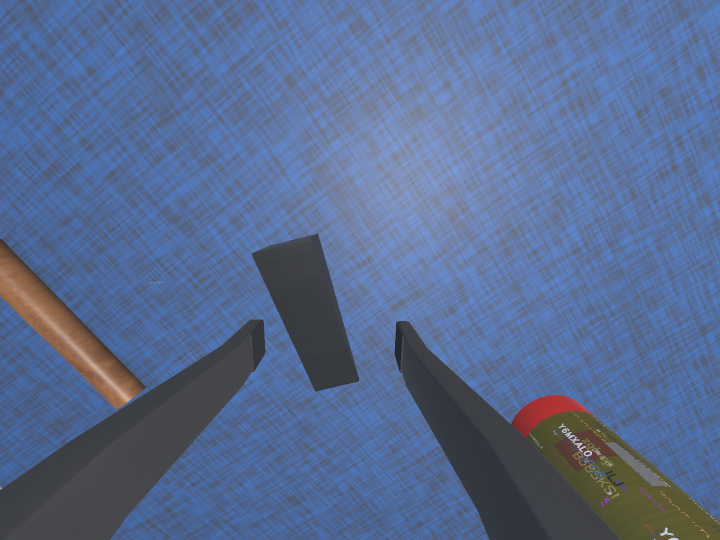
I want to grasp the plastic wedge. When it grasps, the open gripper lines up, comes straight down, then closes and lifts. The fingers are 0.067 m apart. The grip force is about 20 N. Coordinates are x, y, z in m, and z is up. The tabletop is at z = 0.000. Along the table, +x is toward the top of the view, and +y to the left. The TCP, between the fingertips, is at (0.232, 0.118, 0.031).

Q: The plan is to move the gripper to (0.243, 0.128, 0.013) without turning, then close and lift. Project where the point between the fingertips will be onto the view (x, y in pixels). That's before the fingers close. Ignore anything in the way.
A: (314, 304)

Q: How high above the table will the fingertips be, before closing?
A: 0.013 m

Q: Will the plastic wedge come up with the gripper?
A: Yes.
